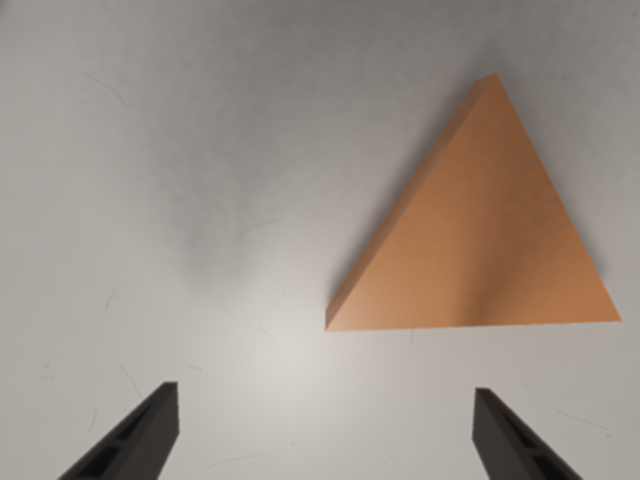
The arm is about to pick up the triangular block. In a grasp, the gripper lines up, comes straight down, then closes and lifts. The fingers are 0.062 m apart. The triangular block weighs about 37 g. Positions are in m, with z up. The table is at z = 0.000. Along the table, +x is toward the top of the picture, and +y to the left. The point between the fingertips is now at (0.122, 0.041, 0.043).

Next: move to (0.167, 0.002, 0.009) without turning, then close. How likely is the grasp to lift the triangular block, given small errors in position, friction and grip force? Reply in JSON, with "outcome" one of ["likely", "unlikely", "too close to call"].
{"outcome": "too close to call"}

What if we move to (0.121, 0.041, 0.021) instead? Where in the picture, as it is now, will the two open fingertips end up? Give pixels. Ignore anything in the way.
(203, 367) and (449, 372)

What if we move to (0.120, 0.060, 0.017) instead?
(132, 365) and (371, 370)

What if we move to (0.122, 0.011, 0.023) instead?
(321, 368) and (575, 373)
